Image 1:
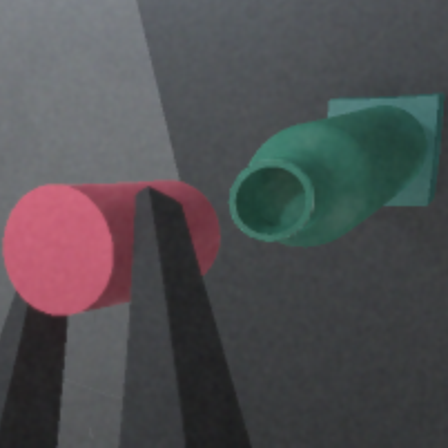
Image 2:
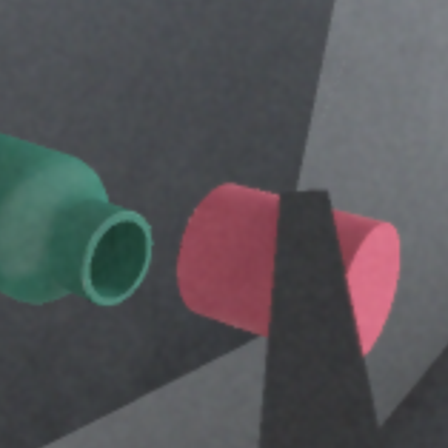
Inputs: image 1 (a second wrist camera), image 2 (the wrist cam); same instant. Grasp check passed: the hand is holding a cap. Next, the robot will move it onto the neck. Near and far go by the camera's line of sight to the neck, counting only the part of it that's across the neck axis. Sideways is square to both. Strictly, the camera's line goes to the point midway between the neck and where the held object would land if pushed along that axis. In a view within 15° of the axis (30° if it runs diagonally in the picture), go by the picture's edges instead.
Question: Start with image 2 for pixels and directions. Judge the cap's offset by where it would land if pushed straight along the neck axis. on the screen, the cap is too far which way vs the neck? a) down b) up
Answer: b
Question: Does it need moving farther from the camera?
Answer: Yes.
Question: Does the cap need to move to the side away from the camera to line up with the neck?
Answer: Yes
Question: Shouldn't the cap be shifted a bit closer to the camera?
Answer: No
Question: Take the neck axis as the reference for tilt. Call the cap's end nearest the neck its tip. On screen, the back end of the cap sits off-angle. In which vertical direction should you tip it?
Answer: Down
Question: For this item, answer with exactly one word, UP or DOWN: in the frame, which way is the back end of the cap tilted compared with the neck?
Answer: UP
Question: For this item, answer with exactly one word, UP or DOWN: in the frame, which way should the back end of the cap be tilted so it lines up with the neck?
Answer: DOWN
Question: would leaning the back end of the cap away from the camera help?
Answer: no
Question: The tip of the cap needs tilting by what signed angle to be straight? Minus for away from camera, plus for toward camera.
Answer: -2°
